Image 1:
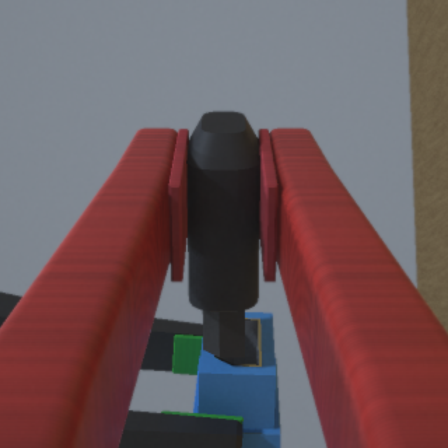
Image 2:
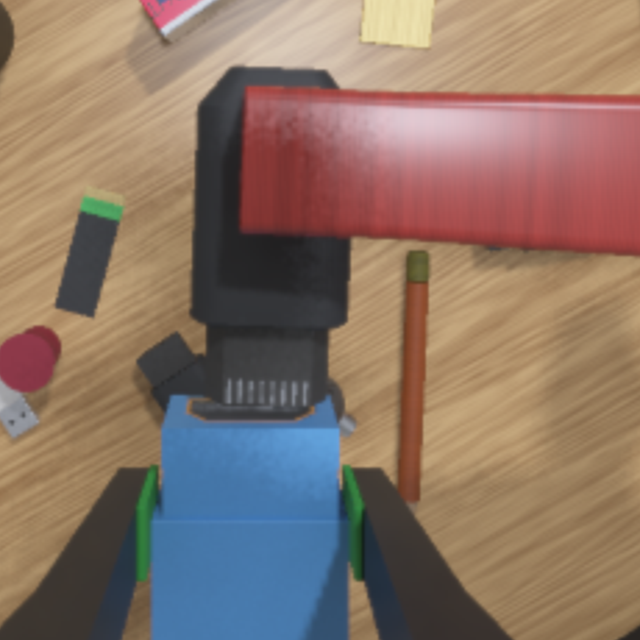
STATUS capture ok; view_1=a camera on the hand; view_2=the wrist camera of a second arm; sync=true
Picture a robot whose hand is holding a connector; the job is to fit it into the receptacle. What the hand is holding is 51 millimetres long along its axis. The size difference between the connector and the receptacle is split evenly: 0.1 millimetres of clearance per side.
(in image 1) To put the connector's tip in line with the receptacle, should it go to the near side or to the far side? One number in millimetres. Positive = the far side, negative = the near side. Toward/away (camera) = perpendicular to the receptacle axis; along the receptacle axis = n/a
2
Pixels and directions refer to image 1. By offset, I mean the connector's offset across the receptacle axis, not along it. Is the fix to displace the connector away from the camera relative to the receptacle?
Yes
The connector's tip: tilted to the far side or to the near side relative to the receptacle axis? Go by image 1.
Far side
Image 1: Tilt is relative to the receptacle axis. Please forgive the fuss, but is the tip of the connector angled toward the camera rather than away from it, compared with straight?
No
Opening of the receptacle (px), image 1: (238, 340)
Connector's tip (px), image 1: (223, 333)
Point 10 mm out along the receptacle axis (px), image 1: (239, 301)
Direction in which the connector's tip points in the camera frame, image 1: [0.00, 0.95, 0.30]
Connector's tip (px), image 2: (264, 397)
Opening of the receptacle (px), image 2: (250, 410)
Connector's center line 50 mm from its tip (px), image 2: (278, 73)
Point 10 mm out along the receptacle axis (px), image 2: (250, 348)
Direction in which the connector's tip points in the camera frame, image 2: [-0.04, 1.00, 0.06]
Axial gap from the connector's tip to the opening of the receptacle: 3 mm
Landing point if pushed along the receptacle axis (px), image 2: (264, 417)
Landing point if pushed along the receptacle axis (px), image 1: (223, 345)
